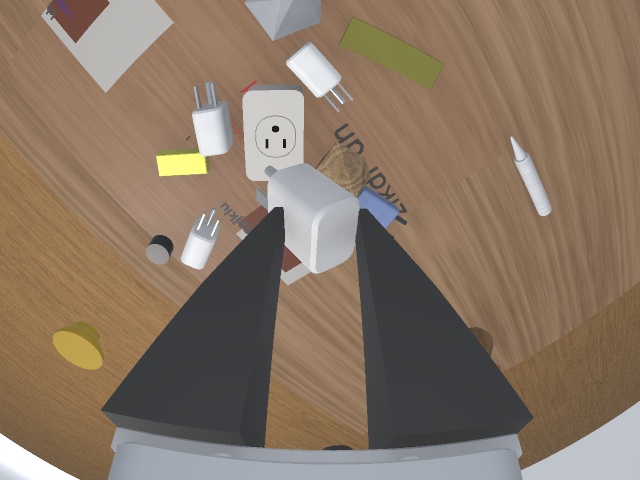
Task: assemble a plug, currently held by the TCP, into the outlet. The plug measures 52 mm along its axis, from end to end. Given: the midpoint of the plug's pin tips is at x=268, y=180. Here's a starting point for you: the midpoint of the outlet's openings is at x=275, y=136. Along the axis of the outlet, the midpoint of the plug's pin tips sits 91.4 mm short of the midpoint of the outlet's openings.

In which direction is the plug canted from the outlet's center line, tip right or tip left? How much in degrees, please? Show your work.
Tip at x=268, y=180
50 mm back along its center line: x=334, y=236
If it were straight, that would be at x=258, y=237
The difference has a component of 77.2 px right
At about 2.7 px/mm, that's 77.2 / 2.7 = 28.6 mm
Its rear end leans asin(28.6 / 50) = 35° that way, so its tip points left
Final answer: left, 35°
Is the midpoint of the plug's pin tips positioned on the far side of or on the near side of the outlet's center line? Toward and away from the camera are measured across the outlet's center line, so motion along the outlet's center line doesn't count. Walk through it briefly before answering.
Tip at x=268, y=180, outlet at x=275, y=136
Gap along the axis ≈ 91.4 mm
Pushed straight in, it lands at x=279, y=129
Its miss has a component of 7.7 px to the near side
Scale that way ≈ 1.34 px/mm
Offset = 7.7 / 1.34 = 5.7 mm
Final answer: near side
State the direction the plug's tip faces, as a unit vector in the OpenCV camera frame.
[-0.60, -0.54, 0.60]
